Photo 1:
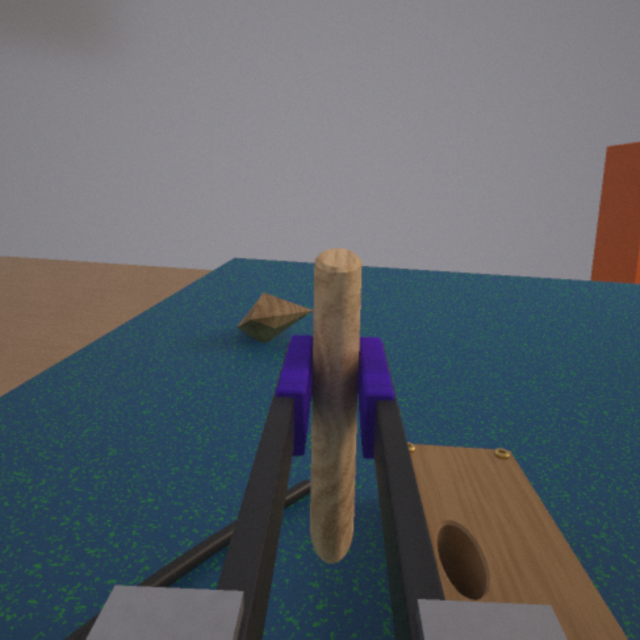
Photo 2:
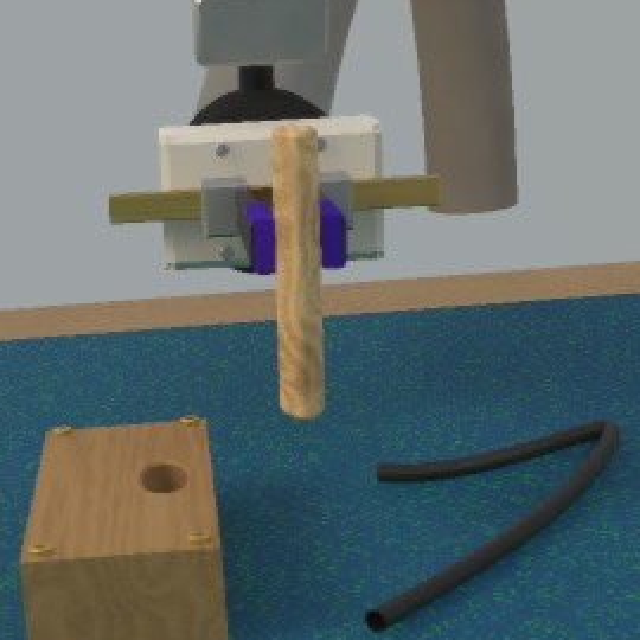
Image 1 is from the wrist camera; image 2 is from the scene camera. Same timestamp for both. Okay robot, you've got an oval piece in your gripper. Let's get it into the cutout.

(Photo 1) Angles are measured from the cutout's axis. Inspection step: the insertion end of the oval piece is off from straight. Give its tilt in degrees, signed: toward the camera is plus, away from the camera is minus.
-1.8°
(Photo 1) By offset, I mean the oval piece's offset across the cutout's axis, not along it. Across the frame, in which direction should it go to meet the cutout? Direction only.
right
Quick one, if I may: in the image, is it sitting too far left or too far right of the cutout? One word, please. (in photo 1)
left
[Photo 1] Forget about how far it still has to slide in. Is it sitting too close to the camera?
Yes
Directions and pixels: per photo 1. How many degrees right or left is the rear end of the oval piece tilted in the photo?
1.5° left.
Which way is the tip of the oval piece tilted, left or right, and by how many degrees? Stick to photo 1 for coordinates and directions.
Right, 1.5 degrees
